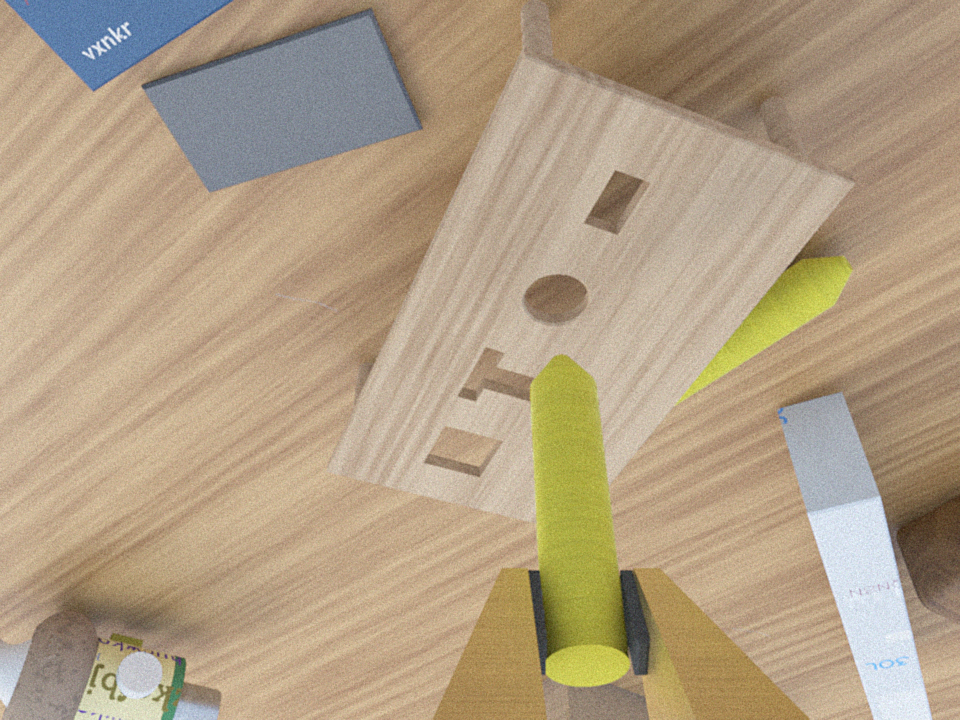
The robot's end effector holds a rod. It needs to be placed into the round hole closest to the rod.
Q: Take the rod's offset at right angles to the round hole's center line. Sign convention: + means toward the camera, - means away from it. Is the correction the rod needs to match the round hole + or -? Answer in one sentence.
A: The correction is +.
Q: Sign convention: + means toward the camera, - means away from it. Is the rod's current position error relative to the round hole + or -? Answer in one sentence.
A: The error is -.
